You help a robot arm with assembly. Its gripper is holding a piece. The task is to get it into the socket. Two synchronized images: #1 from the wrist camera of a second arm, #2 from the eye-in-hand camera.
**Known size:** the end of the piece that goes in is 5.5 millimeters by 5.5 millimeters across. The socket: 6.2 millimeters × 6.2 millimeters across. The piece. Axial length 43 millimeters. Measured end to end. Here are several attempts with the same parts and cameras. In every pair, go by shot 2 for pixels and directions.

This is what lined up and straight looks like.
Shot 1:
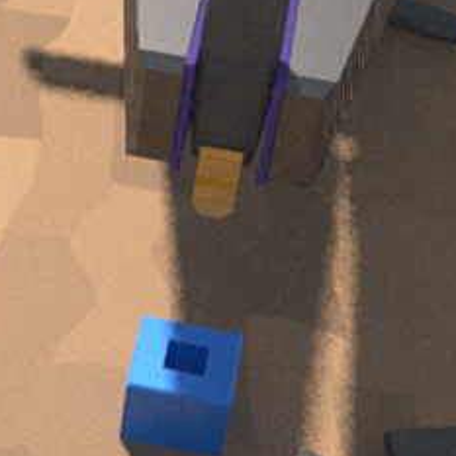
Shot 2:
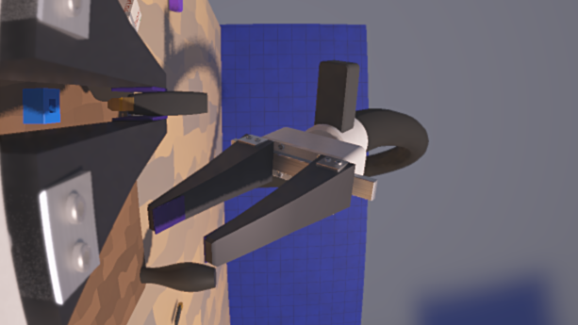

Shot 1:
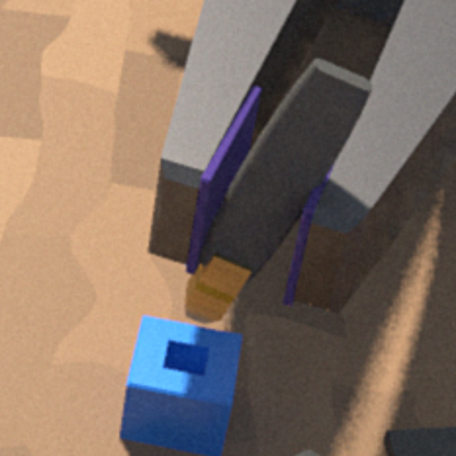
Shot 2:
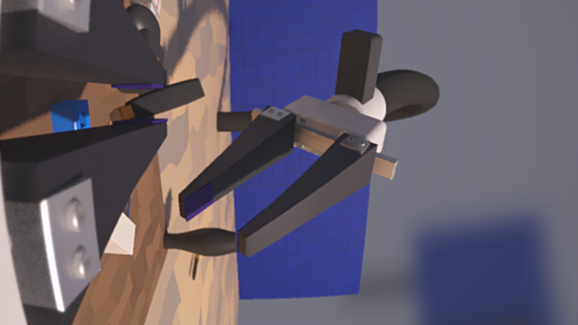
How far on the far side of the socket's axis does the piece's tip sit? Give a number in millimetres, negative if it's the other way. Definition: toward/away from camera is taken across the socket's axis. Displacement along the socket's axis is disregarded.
+3.6

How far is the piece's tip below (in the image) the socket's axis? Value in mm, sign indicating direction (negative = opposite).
-1.1

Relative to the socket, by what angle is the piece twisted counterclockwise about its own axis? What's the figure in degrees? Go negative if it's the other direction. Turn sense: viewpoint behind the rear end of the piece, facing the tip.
+3
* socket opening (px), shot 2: (82, 120)
